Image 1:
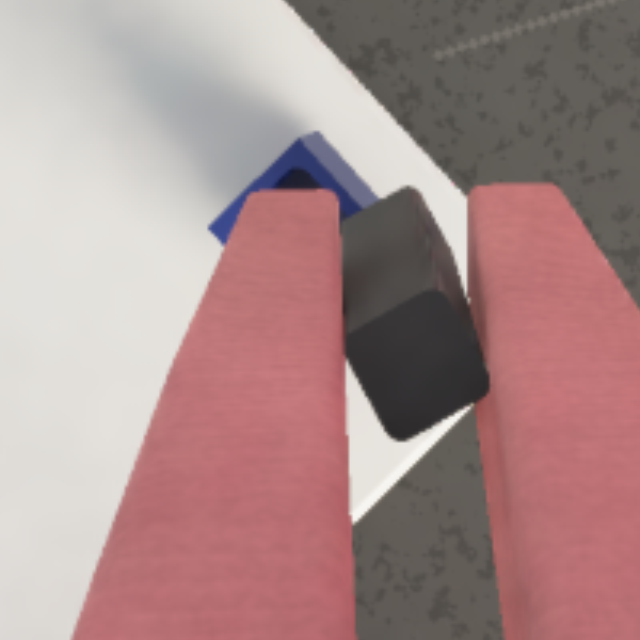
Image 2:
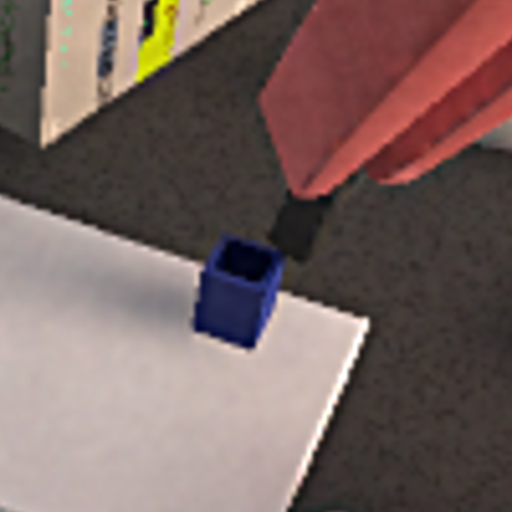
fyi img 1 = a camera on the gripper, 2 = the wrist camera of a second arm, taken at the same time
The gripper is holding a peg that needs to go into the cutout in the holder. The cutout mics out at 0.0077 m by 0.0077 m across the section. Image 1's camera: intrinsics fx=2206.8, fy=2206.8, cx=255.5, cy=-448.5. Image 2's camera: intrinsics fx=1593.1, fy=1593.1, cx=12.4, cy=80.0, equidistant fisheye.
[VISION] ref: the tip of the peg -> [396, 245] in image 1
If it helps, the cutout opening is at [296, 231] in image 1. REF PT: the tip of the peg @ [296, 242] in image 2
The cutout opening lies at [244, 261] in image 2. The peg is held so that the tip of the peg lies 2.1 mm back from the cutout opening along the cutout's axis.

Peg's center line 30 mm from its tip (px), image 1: [411, 336]
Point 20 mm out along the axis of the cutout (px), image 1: [256, 257]
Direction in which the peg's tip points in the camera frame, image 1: [0.03, 0.12, 0.99]
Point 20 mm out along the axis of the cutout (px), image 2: [263, 157]
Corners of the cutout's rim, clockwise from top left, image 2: [228, 238], [276, 254], [260, 285], [211, 268]
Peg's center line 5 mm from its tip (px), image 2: [306, 218]
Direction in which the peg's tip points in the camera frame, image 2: [-0.20, 0.77, 0.61]
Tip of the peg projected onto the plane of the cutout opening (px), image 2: [293, 252]
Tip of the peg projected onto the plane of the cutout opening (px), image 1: [398, 242]
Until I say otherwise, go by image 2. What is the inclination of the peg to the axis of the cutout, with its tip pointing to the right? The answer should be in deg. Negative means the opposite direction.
-9
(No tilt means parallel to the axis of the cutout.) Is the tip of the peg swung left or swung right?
It's swung left.
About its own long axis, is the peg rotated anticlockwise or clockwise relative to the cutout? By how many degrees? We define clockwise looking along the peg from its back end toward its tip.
Clockwise, 15°
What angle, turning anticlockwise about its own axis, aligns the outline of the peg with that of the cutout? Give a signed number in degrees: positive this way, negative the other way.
15
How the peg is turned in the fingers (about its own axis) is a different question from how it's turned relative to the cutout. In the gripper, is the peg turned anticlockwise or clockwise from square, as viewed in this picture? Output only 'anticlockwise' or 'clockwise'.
anticlockwise
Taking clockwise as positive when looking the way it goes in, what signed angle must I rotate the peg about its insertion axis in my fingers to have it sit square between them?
27°
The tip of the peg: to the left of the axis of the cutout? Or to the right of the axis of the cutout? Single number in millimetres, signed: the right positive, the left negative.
7.1
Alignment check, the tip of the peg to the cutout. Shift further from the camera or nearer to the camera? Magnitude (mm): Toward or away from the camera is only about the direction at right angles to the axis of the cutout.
Nearer, 4.2 mm
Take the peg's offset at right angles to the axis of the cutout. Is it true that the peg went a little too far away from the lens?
Yes
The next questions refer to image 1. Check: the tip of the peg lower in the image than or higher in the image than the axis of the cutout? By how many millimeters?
Lower, 0.7 mm
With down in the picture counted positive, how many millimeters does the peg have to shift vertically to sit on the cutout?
-0.7 mm
